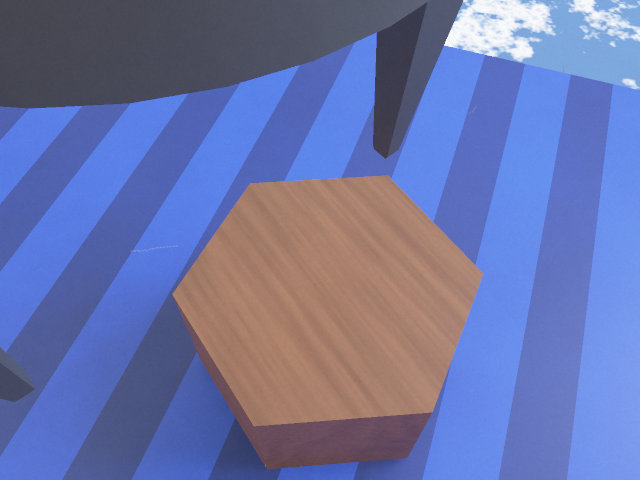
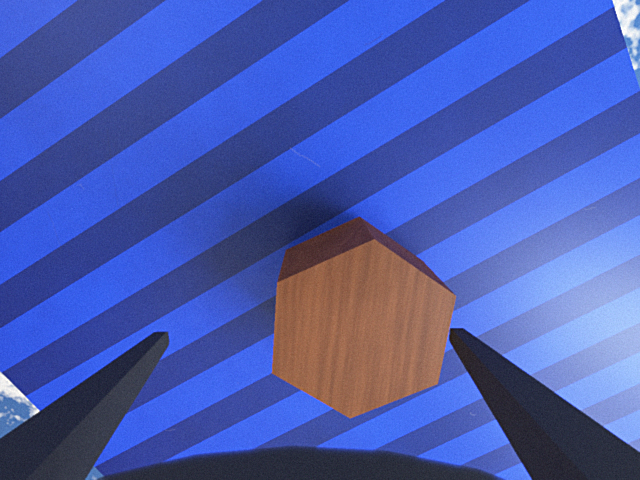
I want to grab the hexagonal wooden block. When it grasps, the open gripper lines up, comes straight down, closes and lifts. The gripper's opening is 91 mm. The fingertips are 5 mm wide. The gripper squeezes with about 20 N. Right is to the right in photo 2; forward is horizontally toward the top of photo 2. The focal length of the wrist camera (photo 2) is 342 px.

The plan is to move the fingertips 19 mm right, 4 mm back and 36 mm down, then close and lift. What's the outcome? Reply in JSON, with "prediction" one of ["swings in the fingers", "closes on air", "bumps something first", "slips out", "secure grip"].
{"prediction": "secure grip"}
